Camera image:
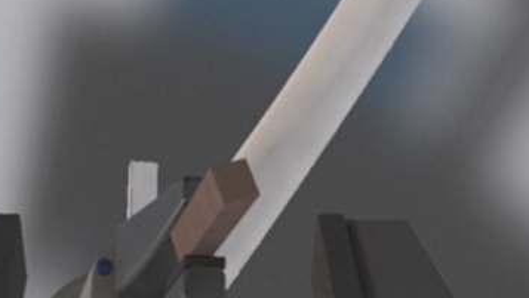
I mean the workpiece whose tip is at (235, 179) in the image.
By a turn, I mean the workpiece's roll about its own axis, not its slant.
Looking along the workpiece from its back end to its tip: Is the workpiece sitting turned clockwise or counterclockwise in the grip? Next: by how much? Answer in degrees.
clockwise, 19°
